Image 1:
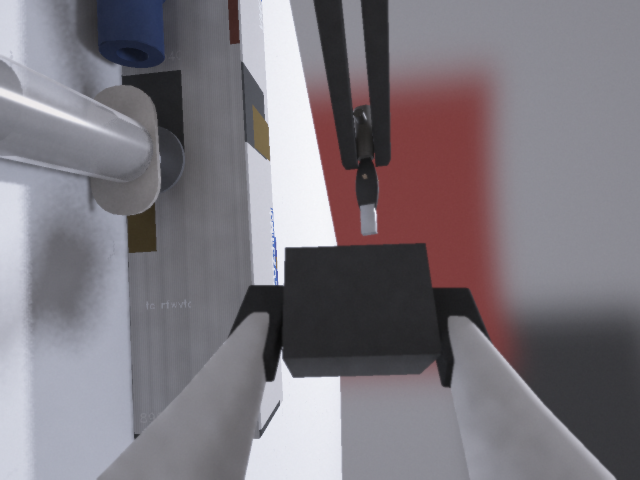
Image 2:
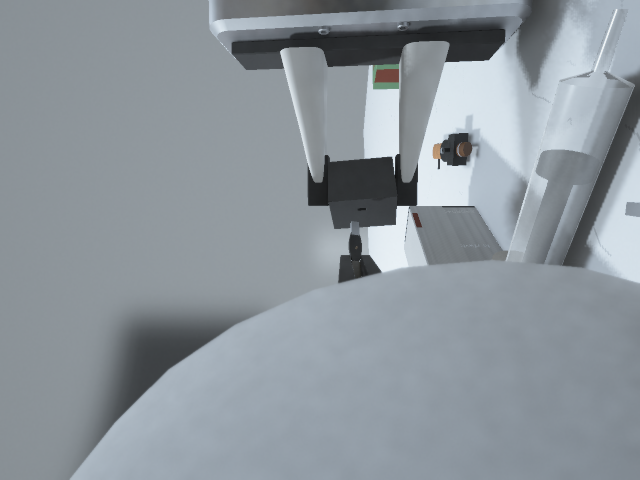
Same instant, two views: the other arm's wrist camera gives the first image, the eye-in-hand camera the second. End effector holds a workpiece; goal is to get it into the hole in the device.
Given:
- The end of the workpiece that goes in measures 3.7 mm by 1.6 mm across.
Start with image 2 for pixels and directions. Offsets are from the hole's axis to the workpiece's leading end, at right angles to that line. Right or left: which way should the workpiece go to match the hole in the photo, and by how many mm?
Right, 3.7 mm

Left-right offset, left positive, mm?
3.7 mm

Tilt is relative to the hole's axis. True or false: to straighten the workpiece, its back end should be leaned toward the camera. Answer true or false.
false
